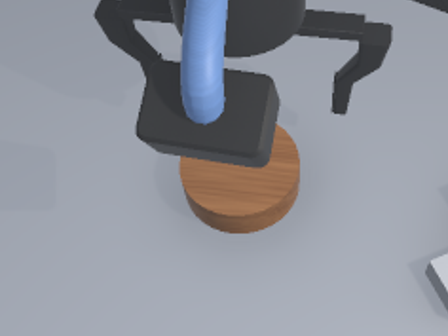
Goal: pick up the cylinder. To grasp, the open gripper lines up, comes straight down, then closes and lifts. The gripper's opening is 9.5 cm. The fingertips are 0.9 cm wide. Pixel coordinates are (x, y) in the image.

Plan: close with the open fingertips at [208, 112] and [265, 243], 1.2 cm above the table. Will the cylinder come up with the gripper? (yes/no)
yes
